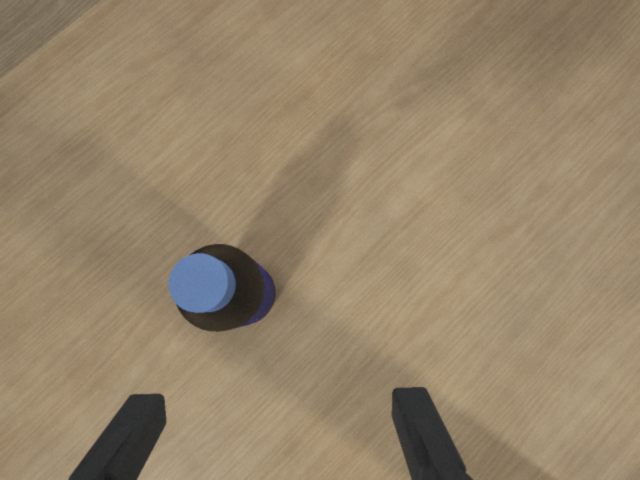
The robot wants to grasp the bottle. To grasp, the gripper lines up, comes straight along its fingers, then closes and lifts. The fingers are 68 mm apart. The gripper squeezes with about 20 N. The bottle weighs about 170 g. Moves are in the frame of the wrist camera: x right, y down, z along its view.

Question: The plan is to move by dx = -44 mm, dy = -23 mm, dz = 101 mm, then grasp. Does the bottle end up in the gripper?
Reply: Yes
